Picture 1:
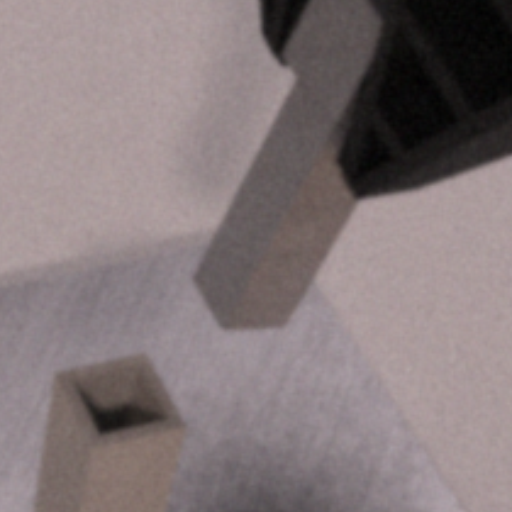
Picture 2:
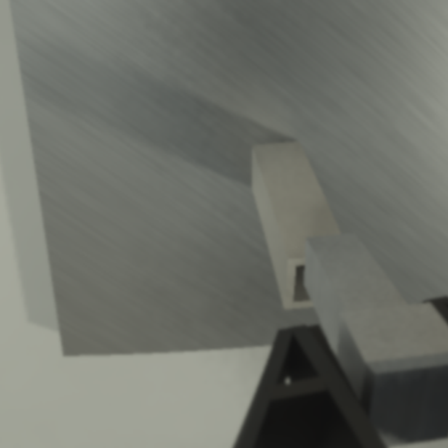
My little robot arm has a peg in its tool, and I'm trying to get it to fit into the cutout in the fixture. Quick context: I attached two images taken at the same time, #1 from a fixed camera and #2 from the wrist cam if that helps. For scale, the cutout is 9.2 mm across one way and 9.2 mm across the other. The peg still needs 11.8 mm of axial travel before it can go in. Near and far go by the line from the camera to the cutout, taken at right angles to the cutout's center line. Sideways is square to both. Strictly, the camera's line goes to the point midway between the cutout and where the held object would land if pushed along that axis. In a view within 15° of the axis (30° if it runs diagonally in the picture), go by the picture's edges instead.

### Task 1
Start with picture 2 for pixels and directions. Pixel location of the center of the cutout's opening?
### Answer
x=316, y=282

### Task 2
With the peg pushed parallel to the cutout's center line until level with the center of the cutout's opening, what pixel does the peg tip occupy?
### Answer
x=314, y=222

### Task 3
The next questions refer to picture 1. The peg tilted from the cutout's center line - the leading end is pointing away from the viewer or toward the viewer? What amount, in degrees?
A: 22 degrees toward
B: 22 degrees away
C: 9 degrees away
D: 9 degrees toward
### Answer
D

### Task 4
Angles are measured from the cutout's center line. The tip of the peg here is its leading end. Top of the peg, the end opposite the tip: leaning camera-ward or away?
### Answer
Away

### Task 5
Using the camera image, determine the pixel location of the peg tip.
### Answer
x=236, y=305

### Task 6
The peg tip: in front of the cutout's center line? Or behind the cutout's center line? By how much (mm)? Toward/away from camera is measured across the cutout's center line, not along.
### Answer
Behind, 9.1 mm

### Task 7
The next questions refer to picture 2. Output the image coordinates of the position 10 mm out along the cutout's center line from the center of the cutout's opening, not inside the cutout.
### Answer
x=326, y=314

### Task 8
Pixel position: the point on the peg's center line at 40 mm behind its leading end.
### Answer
x=395, y=375

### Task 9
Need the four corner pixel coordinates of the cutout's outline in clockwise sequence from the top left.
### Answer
x=295, y=265, x=340, y=261, x=336, y=298, x=292, y=302

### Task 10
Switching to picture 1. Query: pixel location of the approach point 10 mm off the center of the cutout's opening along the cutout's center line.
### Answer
x=130, y=348

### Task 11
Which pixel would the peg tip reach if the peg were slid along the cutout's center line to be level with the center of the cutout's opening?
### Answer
x=220, y=366

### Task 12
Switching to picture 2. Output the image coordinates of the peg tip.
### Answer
x=328, y=258

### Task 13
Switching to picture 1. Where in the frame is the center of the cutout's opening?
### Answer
x=119, y=399

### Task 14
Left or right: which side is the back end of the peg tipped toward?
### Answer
Right

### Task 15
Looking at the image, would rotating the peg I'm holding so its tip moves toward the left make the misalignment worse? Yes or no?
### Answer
Yes

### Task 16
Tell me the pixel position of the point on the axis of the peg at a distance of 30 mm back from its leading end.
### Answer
x=341, y=115
